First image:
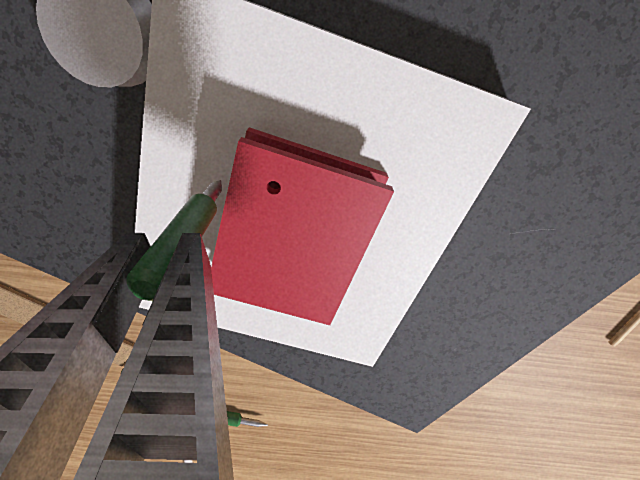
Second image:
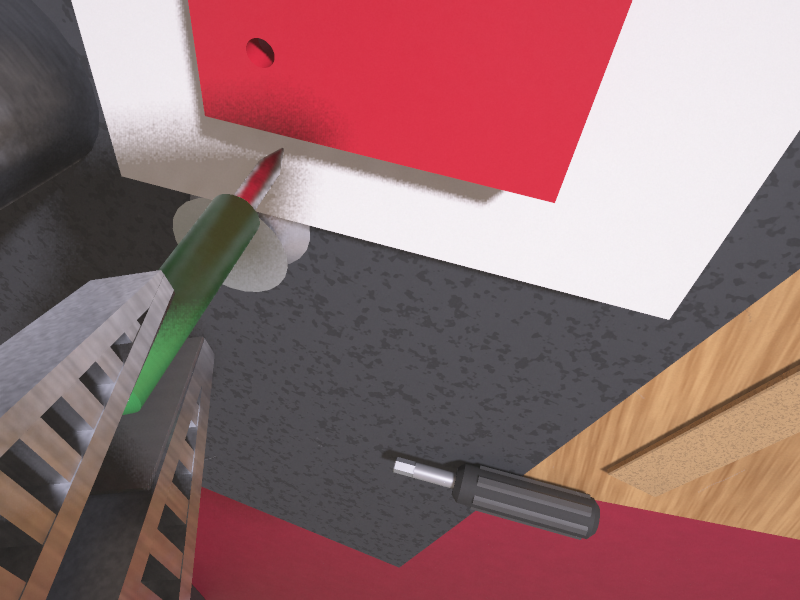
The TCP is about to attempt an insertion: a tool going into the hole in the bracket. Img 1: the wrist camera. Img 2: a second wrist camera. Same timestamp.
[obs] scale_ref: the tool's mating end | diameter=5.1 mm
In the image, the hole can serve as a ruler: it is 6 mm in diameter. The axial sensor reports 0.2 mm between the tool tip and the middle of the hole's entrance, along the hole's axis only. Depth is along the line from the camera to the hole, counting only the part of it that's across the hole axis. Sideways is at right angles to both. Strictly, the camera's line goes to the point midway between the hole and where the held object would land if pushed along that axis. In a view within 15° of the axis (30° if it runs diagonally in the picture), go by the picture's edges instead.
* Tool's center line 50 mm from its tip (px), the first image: (174, 247)
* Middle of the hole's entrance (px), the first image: (273, 187)
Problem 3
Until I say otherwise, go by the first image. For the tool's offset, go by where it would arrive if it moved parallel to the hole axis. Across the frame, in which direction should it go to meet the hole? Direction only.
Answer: right
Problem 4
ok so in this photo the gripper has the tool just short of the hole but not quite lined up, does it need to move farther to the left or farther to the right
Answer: farther to the right
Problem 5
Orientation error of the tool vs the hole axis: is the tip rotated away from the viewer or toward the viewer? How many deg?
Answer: 0°
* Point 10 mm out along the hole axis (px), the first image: (270, 198)
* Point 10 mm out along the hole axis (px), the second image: (238, 76)
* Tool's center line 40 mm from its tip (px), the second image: (196, 270)
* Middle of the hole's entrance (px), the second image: (260, 53)
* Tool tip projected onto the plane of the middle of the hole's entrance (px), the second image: (282, 148)
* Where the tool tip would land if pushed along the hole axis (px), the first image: (220, 180)
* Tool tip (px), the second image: (282, 149)
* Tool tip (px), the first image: (220, 180)
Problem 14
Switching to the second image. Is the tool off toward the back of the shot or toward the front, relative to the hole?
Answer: Toward the back
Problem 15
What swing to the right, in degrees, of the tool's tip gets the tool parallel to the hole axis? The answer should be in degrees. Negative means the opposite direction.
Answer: 0
